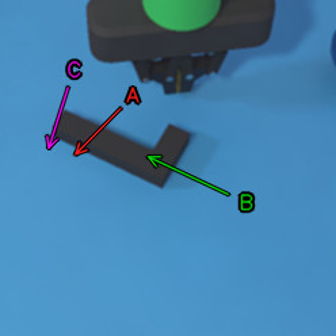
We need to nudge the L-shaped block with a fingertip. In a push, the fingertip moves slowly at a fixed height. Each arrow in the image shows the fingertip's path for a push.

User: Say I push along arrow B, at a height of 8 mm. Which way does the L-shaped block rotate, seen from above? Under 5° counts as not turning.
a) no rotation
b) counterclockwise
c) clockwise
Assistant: a
